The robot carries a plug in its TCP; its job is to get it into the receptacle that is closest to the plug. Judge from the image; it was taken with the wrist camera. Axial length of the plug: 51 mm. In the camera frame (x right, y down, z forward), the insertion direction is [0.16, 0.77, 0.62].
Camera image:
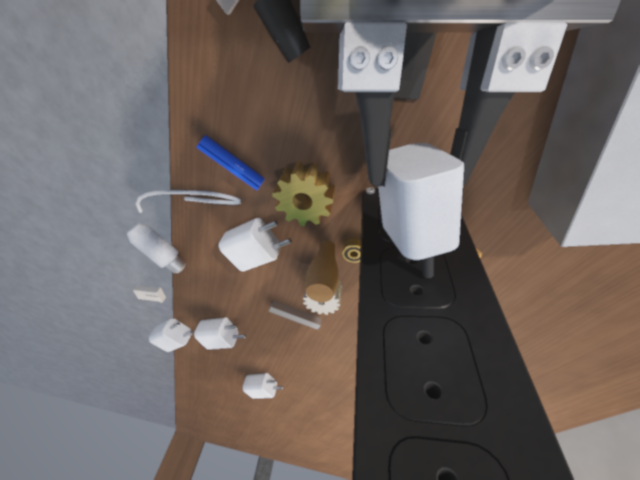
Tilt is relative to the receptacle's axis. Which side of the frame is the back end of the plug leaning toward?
Left
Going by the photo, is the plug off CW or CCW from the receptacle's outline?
It's off 18° CCW.
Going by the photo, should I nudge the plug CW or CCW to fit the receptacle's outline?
Nudge it 18° CW.
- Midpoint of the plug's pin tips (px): (418, 262)
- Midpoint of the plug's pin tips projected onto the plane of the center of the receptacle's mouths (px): (418, 264)
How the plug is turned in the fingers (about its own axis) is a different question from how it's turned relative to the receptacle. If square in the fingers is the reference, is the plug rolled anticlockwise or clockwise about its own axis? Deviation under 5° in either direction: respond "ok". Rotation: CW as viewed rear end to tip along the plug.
Anticlockwise
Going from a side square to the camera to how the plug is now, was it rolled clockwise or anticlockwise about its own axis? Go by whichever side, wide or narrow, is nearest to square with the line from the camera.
Anticlockwise
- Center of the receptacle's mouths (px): (414, 274)
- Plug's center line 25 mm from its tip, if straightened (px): (422, 219)
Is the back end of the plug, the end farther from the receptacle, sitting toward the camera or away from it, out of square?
Away from it
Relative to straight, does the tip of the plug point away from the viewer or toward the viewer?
toward
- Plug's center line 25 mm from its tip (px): (417, 218)
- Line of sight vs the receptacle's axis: 44°
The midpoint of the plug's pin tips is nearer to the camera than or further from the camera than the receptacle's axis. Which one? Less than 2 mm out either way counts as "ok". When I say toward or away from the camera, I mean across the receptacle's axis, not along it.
Further
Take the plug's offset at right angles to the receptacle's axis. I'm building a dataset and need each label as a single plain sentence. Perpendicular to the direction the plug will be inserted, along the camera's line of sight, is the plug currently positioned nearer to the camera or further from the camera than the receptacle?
It is positioned further from the camera.
